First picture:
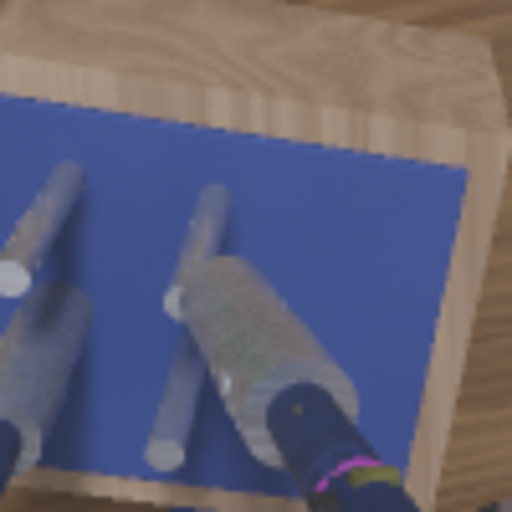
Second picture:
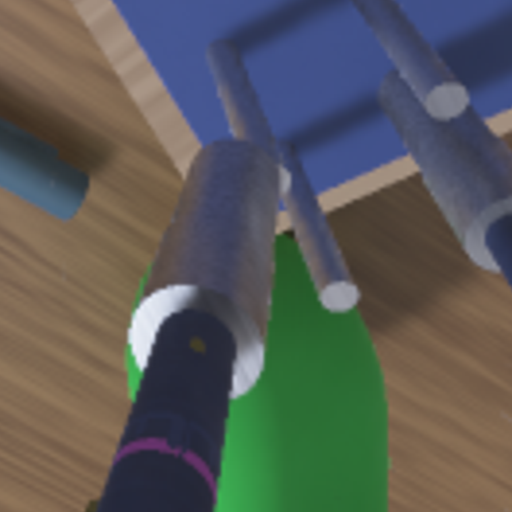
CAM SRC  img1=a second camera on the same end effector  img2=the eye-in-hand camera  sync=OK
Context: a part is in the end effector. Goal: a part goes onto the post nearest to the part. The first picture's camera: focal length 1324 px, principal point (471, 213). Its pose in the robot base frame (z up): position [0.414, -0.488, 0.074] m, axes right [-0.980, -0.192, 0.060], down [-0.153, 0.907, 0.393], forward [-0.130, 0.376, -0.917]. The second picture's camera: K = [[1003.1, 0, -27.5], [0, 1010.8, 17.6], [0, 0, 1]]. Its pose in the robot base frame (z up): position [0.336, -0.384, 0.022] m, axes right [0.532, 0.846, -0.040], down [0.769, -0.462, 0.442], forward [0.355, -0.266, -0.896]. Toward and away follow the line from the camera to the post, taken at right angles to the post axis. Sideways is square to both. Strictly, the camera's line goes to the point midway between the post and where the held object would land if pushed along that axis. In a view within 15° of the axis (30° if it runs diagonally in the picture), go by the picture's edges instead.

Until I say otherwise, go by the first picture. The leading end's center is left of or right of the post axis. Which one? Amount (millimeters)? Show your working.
Leading end at (224, 298), post at (183, 303)
Gap along the axis ≈ 3.9 mm
Pushed straight on, it lands at (227, 285)
Its miss has a component of 37.4 px right
Scale that way ≈ 7.09 px/mm
Offset = 37.4 / 7.09 = 5.3 mm
Answer: right, 5.3 mm
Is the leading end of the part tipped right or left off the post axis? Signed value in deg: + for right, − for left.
-16
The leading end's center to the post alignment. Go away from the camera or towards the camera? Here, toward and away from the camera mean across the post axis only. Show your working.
The first picture: leading end at (224, 298), post at (183, 303)
The second picture: leading end at (234, 180), post at (271, 181)
Let g be the gap along the axis, d the offset away from the first picture's camera, and s the offset to the right in the first picture
s ≈ 5.3 mm
In the first picture it looks -2.2 mm out along the axis: 0.47 g + 0.88 d - 0.03 s = -2.2
In the second picture it looks -1.7 mm out along the axis: 0.61 g - 0.01 d - 0.79 s = -1.7
Solving: g = 4.0 mm, d = -4.5 mm
Answer: away
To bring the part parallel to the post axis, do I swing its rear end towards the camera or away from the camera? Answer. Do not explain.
away
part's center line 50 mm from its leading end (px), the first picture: (323, 449)
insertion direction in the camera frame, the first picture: [-0.06, -0.39, 0.92]
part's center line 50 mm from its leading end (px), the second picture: (182, 400)
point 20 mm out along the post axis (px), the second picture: (307, 275)
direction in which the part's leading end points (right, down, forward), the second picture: [0.33, -0.27, 0.91]
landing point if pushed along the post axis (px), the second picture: (229, 163)
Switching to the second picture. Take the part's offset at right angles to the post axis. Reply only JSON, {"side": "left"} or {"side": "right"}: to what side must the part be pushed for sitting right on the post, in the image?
{"side": "right"}
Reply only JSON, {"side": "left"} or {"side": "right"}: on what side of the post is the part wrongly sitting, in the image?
{"side": "left"}
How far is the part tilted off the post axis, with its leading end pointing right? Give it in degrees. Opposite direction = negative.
12
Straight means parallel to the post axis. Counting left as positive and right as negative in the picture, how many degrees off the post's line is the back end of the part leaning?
12°
